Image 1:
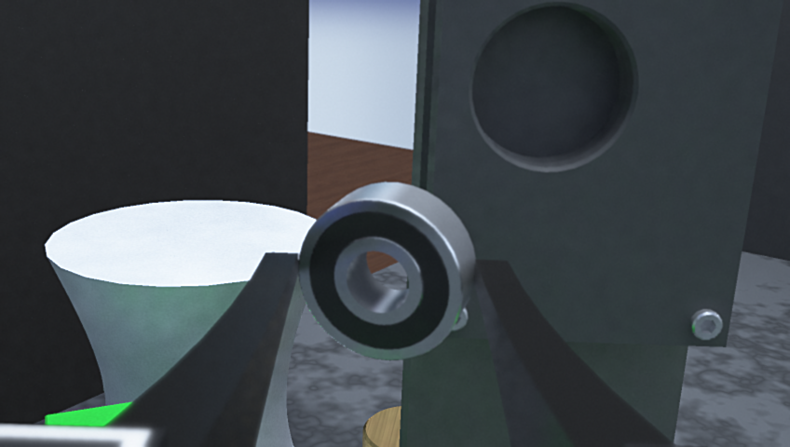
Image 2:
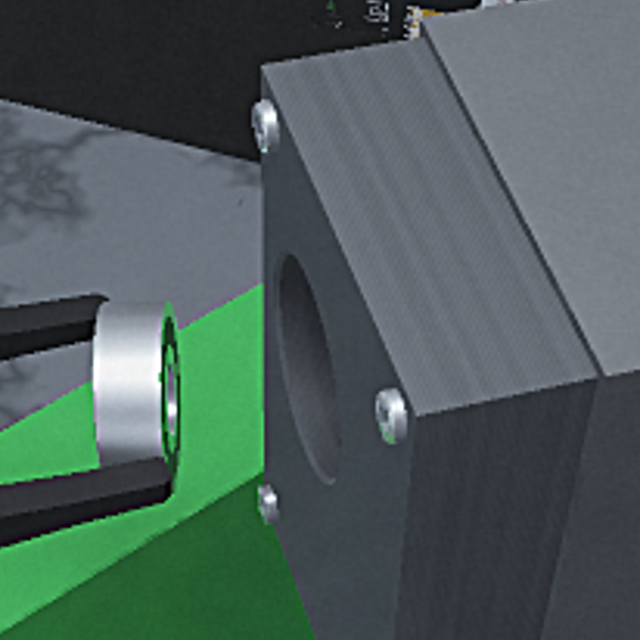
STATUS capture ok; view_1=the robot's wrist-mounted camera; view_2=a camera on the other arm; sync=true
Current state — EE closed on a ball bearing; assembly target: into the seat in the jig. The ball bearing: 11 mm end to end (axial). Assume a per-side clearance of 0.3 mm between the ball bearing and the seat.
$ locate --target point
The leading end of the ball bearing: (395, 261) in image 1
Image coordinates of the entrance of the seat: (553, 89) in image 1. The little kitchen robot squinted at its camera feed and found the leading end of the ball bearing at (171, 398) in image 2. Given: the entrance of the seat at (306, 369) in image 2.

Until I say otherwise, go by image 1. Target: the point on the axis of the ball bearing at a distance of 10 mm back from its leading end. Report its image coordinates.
(378, 280)
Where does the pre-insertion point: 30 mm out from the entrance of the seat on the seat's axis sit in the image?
(590, 112)
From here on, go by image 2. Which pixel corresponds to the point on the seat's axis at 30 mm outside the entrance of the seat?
(106, 411)
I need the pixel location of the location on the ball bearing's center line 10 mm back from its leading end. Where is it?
(112, 399)
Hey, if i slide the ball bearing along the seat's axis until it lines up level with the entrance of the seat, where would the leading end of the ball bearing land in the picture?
(251, 382)
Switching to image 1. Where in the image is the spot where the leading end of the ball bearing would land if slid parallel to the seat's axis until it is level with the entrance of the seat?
(395, 239)
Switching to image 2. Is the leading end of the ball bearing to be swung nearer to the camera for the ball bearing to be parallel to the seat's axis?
No
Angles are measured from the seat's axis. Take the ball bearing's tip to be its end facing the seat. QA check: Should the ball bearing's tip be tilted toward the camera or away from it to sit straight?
The tip should be tilted 15° away from the camera.
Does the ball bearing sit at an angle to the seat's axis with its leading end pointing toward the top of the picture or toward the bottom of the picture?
Down
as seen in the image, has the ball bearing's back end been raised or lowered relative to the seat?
it's been raised.
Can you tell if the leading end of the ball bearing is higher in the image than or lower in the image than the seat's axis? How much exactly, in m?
Lower, 0.0002 m
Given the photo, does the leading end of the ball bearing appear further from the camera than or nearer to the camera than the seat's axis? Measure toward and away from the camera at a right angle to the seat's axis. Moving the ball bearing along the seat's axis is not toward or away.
Further
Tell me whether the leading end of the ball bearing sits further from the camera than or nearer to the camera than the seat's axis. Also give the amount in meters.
Further, 0.0445 m
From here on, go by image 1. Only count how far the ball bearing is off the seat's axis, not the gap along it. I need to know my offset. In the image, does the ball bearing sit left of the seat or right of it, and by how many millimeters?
Left of it, 31.5 mm
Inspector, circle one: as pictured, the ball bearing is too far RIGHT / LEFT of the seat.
Left
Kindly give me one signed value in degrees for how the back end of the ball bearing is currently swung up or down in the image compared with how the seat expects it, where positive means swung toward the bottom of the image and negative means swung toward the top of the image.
+2°
